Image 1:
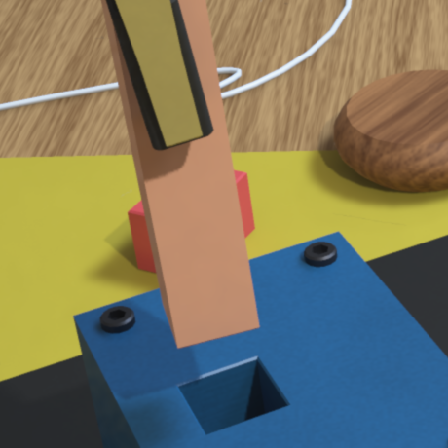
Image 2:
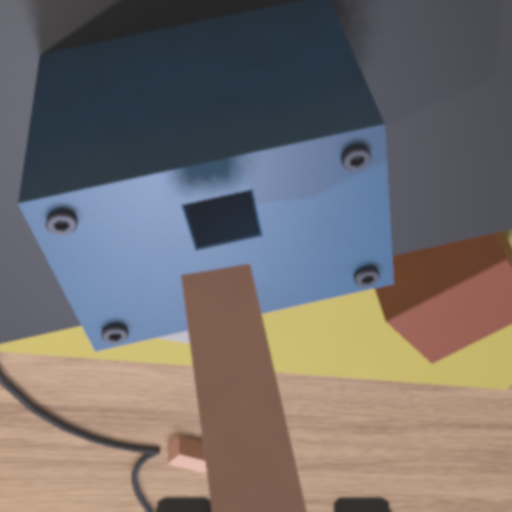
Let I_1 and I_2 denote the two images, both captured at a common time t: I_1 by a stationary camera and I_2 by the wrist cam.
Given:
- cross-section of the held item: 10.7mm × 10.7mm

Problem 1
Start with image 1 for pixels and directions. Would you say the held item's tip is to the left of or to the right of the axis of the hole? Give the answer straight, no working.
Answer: Left

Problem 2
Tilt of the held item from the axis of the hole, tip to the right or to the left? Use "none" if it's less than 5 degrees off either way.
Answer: none

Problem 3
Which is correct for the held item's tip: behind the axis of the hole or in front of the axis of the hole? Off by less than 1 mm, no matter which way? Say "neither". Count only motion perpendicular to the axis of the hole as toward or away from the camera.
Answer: In front

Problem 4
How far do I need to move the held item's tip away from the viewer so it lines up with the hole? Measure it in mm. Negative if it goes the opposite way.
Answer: +2.8

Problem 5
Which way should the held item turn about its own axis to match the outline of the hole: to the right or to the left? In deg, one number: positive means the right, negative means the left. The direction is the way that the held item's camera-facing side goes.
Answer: +8

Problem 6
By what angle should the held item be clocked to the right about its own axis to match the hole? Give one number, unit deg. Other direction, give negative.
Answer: +8

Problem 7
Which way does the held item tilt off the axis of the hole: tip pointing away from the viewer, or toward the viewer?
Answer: Toward

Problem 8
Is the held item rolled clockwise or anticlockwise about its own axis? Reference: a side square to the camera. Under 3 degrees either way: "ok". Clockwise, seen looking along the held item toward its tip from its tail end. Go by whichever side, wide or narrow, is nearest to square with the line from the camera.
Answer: Anticlockwise
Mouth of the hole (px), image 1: [232, 394]
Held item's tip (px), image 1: [210, 318]
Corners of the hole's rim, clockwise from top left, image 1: [177, 384], [256, 357], [287, 404], [205, 433]
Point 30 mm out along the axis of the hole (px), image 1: [201, 211]
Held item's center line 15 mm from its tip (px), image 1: [192, 219]
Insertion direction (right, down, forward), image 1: [0.07, 0.84, 0.54]
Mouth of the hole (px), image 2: [223, 220]
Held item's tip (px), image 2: [217, 289]
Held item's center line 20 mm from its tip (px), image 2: [238, 408]
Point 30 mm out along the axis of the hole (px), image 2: [246, 376]
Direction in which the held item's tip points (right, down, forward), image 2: [-0.20, -0.59, 0.78]
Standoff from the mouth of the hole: 15.3 mm
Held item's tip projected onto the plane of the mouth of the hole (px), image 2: [208, 217]
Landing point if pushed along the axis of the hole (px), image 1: [226, 408]

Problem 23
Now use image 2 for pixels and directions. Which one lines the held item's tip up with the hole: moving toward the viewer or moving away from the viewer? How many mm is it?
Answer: Away, 1.5 mm

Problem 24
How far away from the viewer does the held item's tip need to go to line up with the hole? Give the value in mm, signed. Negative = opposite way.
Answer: +1.5
